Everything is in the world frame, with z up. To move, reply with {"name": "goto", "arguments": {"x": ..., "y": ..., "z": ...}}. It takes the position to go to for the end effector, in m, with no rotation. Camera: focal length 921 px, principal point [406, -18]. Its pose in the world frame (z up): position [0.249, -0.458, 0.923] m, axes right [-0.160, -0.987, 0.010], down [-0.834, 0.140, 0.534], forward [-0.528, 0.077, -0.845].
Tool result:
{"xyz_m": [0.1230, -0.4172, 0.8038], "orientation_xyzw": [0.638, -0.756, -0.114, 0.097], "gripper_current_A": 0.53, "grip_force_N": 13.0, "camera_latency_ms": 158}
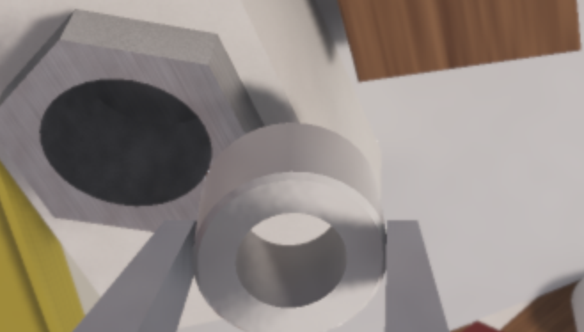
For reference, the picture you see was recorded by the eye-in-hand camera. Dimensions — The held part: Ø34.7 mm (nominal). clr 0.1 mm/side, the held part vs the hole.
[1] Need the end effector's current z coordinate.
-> 0.8038 m
